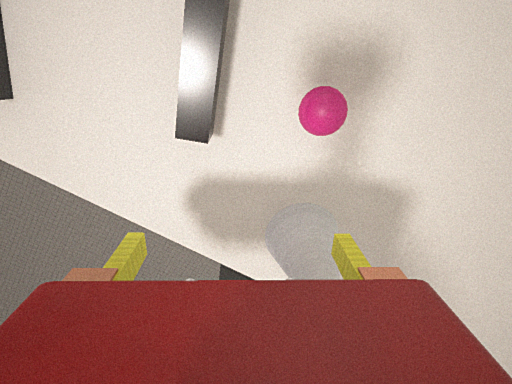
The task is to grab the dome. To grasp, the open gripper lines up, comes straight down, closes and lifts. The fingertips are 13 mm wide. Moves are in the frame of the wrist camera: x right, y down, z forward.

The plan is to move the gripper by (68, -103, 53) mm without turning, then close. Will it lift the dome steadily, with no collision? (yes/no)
no

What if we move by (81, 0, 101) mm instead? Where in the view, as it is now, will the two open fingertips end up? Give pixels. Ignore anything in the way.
(281, 222) and (391, 223)

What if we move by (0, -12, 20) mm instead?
(159, 217) and (323, 218)
